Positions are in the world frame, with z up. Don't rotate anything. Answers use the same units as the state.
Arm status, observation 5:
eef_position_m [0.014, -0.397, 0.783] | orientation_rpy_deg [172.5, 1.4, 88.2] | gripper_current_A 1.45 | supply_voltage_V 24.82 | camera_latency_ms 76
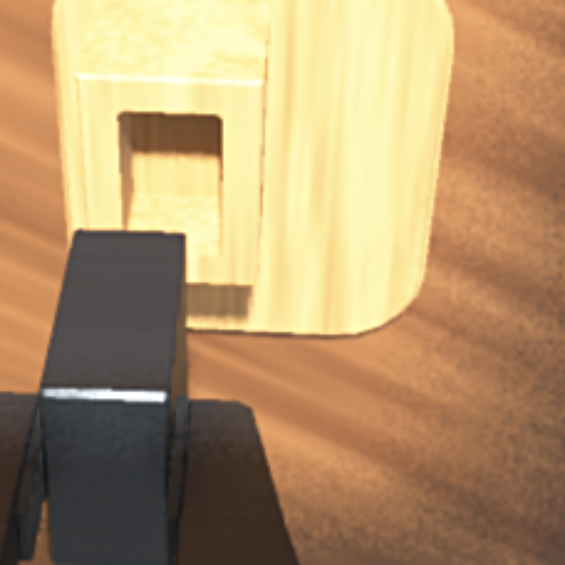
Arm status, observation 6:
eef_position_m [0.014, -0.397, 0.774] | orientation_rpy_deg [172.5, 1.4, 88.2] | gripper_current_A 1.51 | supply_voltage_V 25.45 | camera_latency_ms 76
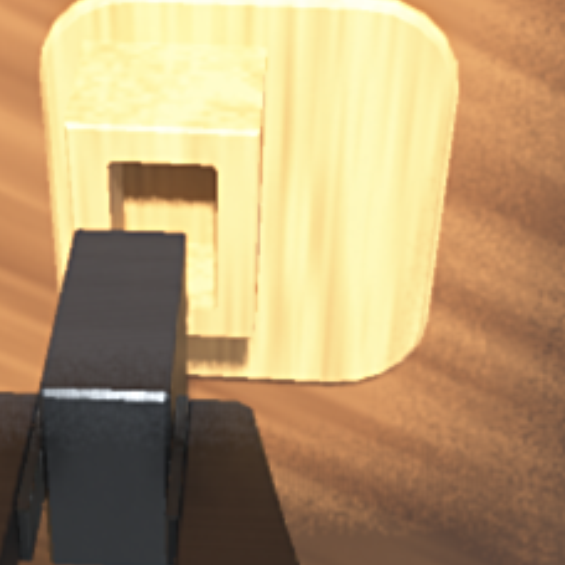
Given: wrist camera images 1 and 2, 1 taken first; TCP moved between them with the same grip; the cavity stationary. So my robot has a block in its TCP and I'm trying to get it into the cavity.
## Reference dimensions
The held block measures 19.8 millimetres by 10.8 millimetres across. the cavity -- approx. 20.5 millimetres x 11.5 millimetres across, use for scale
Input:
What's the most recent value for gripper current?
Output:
1.51 A

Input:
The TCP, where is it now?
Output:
[0.014, -0.397, 0.774]

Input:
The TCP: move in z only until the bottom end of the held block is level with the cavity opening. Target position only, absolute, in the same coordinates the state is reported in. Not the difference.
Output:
[0.014, -0.397, 0.758]

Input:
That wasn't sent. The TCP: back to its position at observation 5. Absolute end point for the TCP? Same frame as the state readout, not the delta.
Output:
[0.014, -0.397, 0.783]
